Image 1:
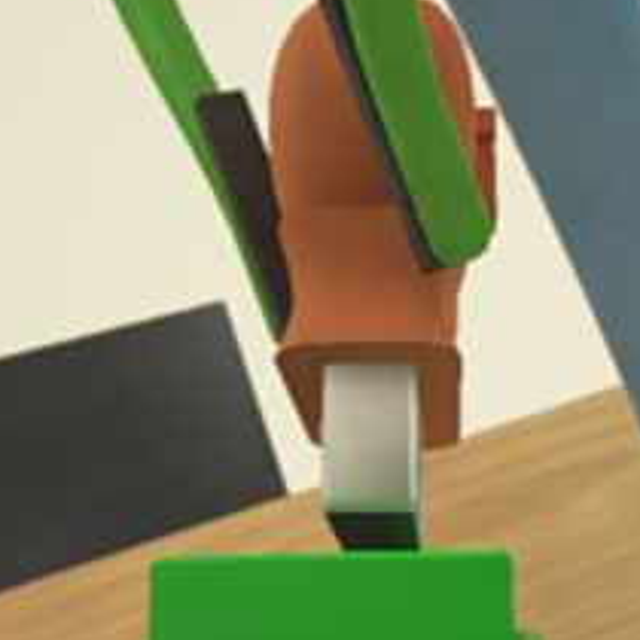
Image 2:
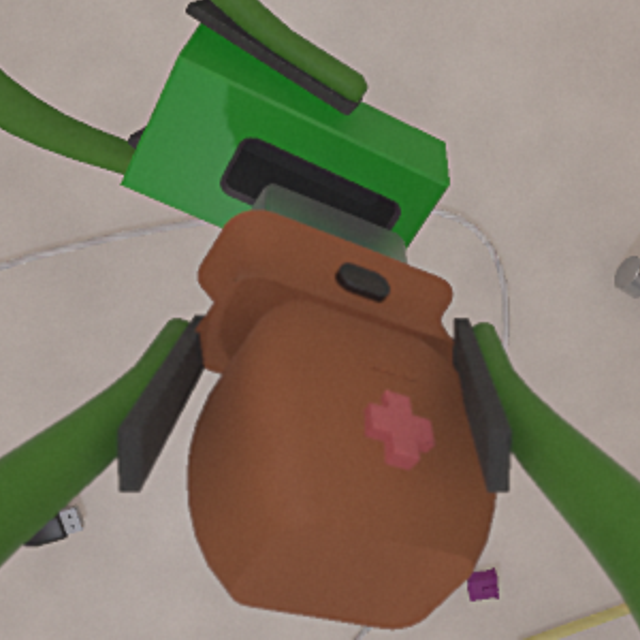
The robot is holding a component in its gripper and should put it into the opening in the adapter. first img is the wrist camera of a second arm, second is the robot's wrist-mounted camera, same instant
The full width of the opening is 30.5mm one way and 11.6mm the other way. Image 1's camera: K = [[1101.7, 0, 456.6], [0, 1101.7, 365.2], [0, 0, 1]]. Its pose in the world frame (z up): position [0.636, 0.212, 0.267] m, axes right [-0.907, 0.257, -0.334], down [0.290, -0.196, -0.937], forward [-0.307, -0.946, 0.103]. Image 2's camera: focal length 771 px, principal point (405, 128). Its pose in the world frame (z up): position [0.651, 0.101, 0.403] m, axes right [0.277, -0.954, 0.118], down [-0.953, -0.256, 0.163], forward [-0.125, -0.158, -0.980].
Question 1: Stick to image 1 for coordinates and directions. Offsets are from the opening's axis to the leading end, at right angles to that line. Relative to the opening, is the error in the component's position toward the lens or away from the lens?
Away from the lens
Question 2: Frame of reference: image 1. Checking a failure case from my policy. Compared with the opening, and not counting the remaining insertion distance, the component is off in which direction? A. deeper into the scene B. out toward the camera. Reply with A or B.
A
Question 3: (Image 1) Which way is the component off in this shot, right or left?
It's off to the right.
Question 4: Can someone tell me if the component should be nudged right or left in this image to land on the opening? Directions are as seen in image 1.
It should be nudged left.
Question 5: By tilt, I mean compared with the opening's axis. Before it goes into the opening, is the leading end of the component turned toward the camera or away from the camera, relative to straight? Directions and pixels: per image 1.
toward
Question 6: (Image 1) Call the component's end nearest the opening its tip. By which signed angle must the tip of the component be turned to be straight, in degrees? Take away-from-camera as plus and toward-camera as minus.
+9°
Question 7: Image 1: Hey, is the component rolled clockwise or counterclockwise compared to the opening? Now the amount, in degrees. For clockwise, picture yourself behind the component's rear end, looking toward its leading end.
clockwise, 3°
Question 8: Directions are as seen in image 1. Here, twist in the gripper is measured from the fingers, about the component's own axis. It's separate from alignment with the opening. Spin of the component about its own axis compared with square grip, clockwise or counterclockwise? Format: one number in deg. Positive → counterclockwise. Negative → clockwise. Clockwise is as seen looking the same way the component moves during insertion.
-30
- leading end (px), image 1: (377, 537)
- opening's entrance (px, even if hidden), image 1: (347, 557)
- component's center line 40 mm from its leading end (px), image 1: (378, 219)
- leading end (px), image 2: (325, 227)
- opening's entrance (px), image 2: (311, 198)
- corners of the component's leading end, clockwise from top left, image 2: (269, 182), (401, 234), (375, 269), (245, 220)
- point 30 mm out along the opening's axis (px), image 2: (291, 306)
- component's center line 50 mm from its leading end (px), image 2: (345, 473)
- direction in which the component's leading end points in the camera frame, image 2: [-0.14, -0.53, 0.84]
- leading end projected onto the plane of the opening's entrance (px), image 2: (326, 220)
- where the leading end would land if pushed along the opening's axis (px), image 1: (377, 557)
